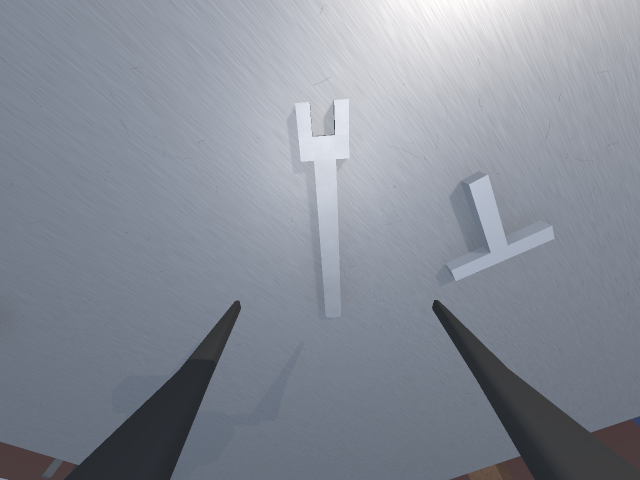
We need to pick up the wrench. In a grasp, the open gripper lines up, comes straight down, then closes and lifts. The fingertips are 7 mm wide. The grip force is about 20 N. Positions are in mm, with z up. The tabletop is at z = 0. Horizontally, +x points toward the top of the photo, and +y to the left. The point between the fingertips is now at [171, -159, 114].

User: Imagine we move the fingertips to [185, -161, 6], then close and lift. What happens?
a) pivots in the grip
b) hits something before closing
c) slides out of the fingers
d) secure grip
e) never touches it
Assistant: d

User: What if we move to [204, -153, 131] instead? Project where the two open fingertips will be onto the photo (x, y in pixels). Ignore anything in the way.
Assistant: [202, 274] and [453, 273]

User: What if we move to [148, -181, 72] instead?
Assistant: [290, 288] and [431, 288]

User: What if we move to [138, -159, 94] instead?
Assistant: [256, 319] and [410, 319]

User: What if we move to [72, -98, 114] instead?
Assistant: [180, 403] and [323, 403]
